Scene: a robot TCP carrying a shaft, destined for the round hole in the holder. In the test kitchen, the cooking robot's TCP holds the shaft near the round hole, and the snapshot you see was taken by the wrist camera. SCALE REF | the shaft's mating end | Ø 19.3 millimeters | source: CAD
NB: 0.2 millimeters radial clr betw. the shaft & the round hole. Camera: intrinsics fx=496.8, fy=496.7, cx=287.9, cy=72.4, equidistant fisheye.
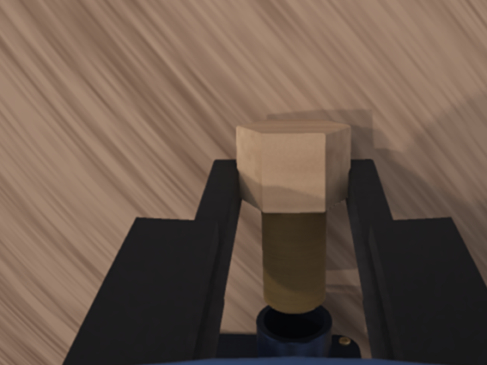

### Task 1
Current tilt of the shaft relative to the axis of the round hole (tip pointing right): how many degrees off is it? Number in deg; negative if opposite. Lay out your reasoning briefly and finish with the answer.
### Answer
Tip at (294, 301)
50 mm back along its center line: (293, 147)
If it were straight, that would be at (294, 153)
The difference has a component of 0.7 px left
At about 3.57 px/mm, that's 0.7 / 3.57 = 0.2 mm
Its tail end leans asin(0.2 / 50) = 0° that way
Final answer: 0

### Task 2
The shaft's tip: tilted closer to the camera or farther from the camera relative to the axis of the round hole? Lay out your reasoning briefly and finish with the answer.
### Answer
Tip at (294, 301)
50 mm back along its center line: (293, 147)
If it were straight, that would be at (294, 153)
The difference has a component of 7.6 px farther from the camera
At about 1.15 px/mm, that's 7.6 / 1.15 = 6.6 mm
Its tail end leans asin(6.6 / 50) = 8° that way, so its tip points closer to the camera
Final answer: closer

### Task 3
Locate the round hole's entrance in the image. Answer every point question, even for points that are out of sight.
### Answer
(294, 319)

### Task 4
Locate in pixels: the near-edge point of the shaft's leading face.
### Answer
(294, 313)

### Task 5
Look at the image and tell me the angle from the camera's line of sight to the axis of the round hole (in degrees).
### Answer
52°

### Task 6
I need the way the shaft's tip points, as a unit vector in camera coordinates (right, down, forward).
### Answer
[0.01, 1.00, 0.04]

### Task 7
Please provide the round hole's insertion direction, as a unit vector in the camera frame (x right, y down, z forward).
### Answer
[0.01, 0.98, 0.17]

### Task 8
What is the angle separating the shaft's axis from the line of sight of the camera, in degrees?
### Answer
61°
